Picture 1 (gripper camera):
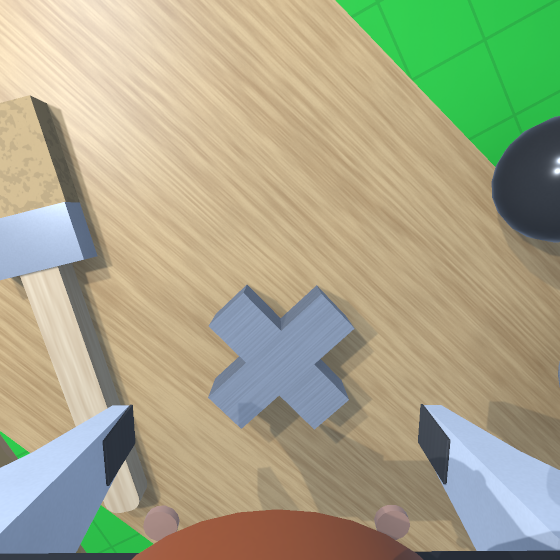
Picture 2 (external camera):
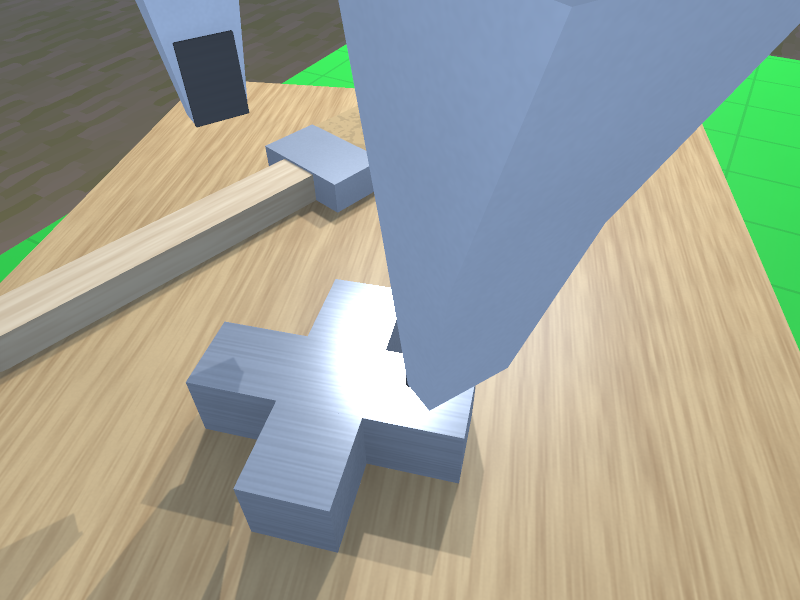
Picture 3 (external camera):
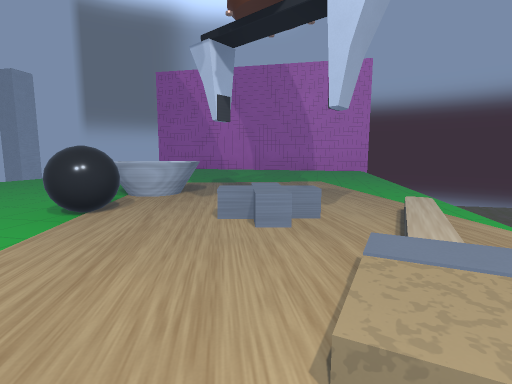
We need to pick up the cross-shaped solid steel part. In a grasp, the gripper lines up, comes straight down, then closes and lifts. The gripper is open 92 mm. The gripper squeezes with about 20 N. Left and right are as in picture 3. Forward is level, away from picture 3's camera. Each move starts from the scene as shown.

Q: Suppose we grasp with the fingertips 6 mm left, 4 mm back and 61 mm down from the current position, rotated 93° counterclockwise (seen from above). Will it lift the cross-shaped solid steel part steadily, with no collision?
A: Yes

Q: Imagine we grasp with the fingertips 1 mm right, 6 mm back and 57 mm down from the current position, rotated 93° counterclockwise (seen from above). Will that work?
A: Yes.

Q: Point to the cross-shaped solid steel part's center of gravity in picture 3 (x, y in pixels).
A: [268, 201]
